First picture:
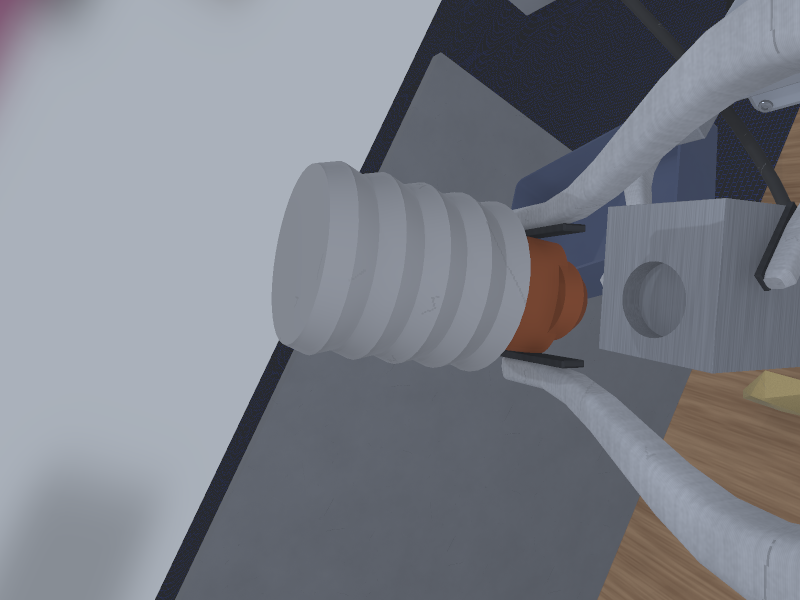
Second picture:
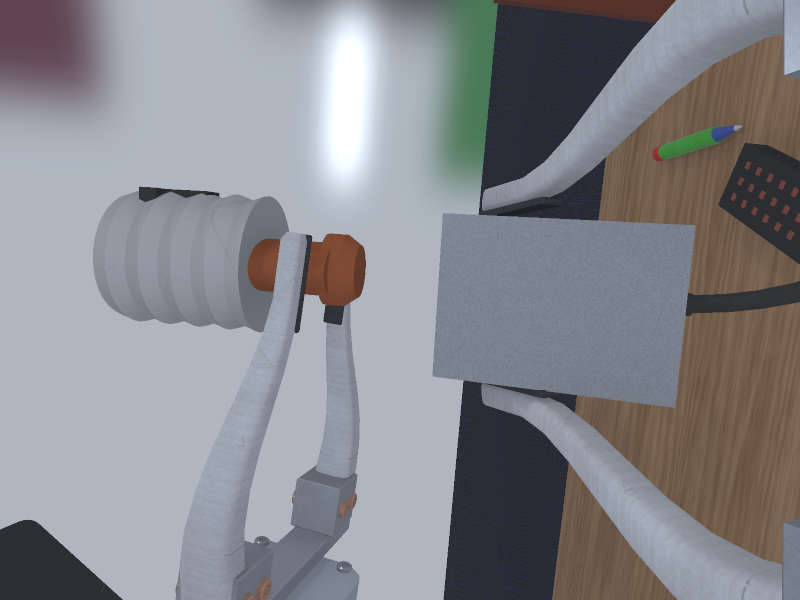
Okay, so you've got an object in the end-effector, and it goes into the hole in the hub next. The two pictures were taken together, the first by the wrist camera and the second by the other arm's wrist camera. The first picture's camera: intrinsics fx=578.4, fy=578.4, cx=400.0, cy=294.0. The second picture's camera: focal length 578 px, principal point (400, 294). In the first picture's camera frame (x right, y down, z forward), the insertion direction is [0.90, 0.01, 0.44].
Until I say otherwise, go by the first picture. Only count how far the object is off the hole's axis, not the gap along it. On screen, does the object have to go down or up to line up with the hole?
Up
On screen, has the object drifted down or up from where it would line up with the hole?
Down
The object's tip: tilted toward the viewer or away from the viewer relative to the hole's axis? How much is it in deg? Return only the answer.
0°
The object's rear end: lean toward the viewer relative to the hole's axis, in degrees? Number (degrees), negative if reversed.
0
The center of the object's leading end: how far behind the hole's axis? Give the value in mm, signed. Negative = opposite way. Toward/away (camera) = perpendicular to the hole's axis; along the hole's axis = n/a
1.7
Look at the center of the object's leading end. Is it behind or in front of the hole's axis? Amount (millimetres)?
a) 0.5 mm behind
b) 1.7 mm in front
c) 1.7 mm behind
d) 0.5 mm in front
c
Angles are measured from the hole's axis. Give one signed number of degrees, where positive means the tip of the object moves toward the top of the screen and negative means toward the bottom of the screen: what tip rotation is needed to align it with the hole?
8
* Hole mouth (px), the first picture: (652, 299)
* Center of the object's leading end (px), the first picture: (565, 301)
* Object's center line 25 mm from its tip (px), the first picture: (486, 287)
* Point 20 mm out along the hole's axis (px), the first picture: (598, 299)
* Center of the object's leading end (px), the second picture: (360, 271)
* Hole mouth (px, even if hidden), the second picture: (459, 285)
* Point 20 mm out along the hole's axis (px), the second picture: (390, 279)
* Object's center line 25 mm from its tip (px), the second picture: (278, 265)
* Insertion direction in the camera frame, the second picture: [0.96, 0.09, -0.28]
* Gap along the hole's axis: 29.6 mm
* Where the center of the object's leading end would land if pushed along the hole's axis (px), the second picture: (460, 279)
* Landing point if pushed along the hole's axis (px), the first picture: (647, 302)
